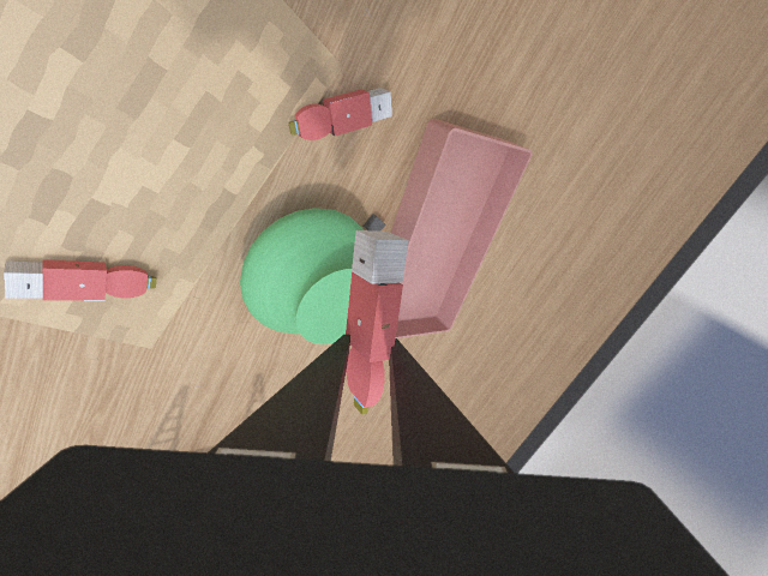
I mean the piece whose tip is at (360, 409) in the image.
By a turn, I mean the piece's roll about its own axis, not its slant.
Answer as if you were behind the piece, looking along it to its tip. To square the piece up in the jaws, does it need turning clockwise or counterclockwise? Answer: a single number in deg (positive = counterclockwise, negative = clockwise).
-30
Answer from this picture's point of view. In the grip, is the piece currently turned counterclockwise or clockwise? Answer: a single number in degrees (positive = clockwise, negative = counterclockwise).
-30
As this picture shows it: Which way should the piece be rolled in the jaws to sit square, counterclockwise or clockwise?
Clockwise
